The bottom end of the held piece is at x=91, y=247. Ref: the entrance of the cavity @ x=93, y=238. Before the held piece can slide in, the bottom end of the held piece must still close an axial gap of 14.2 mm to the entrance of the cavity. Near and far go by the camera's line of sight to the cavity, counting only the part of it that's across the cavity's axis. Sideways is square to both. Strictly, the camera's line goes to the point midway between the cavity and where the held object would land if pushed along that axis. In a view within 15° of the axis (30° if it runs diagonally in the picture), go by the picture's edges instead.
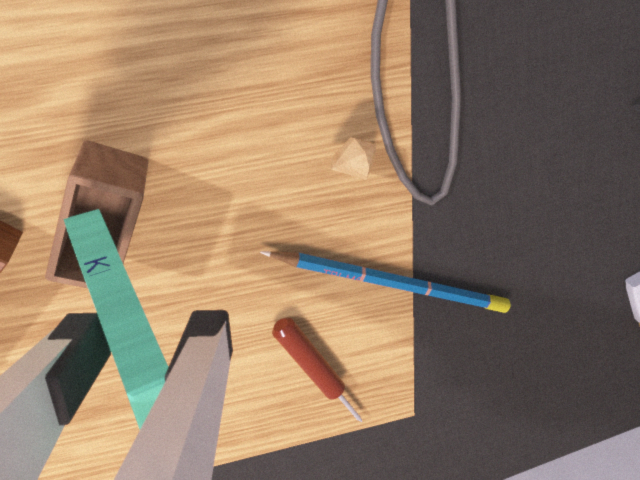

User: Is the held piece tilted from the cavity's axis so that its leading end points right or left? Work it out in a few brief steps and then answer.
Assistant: Leading end at x=91, y=247
50 mm back along its center line: x=144, y=378
If it were straight, that would be at x=59, y=369
The difference has a component of 86.0 px right
At about 4.65 px/mm, that's 86.0 / 4.65 = 18.5 mm
Its back end leans asin(18.5 / 50) = 22° that way, so its leading end points left
Answer: left

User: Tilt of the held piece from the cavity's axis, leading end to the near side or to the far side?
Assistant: near side

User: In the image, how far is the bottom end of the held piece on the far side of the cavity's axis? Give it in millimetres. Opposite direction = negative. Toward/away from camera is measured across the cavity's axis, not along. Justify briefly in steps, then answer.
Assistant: Leading end at x=91, y=247, cavity at x=93, y=238
Gap along the axis ≈ 14.2 mm
Pushed straight in, it lands at x=98, y=223
Its miss has a component of 15.6 px to the near side
Scale that way ≈ 2.69 px/mm
Offset = 15.6 / 2.69 = 5.8 mm
Answer: -5.8

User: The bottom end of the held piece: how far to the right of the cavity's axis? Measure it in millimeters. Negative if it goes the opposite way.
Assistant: 0.3

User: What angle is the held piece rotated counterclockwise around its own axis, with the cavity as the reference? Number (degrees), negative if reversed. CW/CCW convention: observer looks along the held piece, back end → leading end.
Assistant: 25

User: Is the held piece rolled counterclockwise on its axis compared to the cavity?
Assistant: yes

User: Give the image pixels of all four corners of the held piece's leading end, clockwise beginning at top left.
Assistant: x=66, y=218, x=95, y=210, x=114, y=273, x=88, y=281

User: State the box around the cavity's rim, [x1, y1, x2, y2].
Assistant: [53, 183, 134, 287]

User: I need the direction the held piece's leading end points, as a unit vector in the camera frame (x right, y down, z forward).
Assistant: [-0.51, -0.61, 0.61]

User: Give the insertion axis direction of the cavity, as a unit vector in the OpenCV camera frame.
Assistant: [-0.21, -0.52, 0.83]

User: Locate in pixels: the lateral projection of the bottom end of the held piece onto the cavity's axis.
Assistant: x=86, y=263
